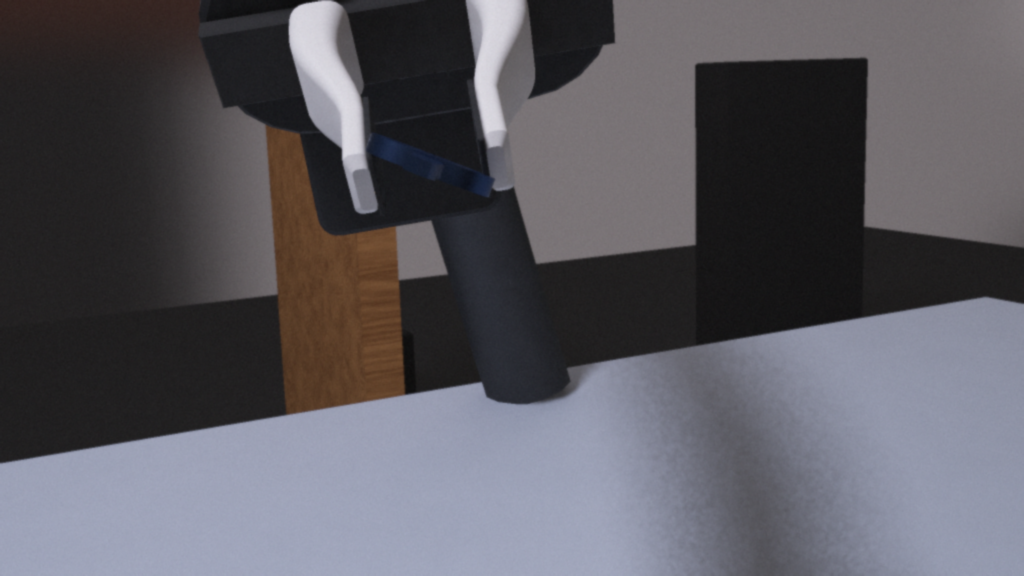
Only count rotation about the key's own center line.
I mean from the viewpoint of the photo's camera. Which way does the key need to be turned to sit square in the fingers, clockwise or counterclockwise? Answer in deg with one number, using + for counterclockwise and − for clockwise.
+30
